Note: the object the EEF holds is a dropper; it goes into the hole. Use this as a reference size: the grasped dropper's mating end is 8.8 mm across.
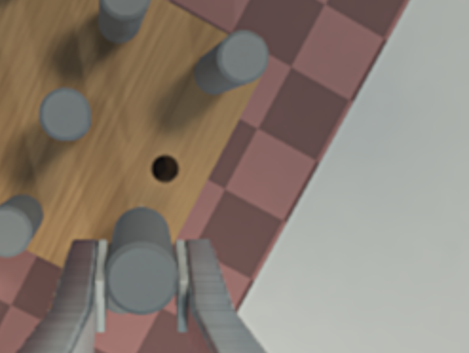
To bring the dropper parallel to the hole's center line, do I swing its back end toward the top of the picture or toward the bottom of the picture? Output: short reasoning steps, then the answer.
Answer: Tip at (141, 208)
50 mm back along its center line: (141, 237)
If it were straight, that would be at (154, 226)
The difference has a component of 10.2 px toward the bottom of the picture
At about 4.21 px/mm, that's 10.2 / 4.21 = 2.4 mm
Its back end leans asin(2.4 / 50) = 3° that way, so its tip points toward the top of the picture
So: Up

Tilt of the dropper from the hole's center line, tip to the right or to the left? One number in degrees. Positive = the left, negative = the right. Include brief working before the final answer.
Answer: Tip at (141, 208)
50 mm back along its center line: (141, 237)
If it were straight, that would be at (154, 226)
The difference has a component of 12.8 px to the left
At about 4.23 px/mm, that's 12.8 / 4.23 = 3.0 mm
Its back end leans asin(3.0 / 50) = 3° that way, so its tip points to the right
So: -3

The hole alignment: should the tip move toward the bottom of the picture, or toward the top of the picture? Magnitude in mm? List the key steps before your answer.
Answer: Tip at (141, 208), hole at (165, 168)
Gap along the axis ≈ 22.4 mm
Pushed straight in, it lands at (137, 202)
Its miss has a component of 33.9 px toward the bottom of the picture
Scale that way ≈ 3.07 px/mm
Offset = 33.9 / 3.07 = 11.0 mm
So: Up, 11.0 mm
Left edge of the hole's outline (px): (150, 168)
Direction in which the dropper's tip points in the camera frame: [0.00, -0.19, 0.98]
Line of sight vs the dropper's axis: 8°
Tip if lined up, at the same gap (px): (171, 171)
